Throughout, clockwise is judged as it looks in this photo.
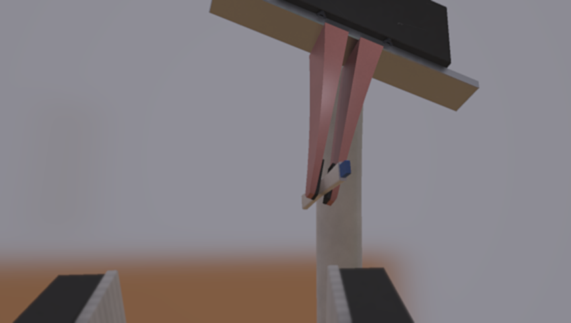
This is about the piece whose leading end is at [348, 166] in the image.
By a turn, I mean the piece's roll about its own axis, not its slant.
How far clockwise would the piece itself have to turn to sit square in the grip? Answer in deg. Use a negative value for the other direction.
18
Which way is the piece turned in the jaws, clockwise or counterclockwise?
Counterclockwise
